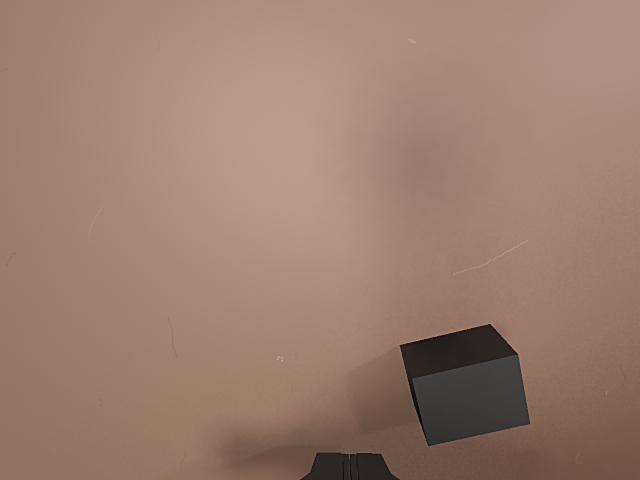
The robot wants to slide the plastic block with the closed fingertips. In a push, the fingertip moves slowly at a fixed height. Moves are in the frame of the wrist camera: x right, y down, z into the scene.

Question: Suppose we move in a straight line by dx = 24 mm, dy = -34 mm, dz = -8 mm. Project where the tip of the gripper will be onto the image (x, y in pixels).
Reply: (426, 371)

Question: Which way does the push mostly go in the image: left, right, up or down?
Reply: up

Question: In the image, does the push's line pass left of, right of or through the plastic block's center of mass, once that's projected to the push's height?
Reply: Left of it

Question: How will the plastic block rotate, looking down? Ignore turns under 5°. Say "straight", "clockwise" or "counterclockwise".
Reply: clockwise
